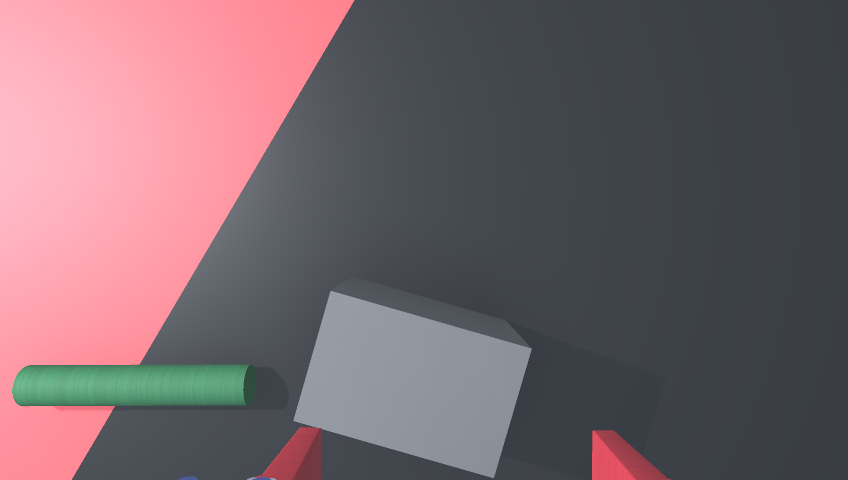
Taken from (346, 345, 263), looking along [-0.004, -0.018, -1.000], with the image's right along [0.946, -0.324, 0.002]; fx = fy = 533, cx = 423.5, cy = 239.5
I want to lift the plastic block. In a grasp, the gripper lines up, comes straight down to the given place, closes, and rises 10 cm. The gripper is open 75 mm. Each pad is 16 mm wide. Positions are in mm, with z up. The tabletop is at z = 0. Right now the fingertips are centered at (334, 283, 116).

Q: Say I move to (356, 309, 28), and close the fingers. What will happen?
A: A finger hits the plastic block on the way in.

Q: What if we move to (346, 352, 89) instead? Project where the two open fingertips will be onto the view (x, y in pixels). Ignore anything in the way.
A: (301, 210) and (531, 213)

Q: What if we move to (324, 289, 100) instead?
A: (293, 427) and (537, 429)

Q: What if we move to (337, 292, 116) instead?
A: (318, 421) and (589, 423)
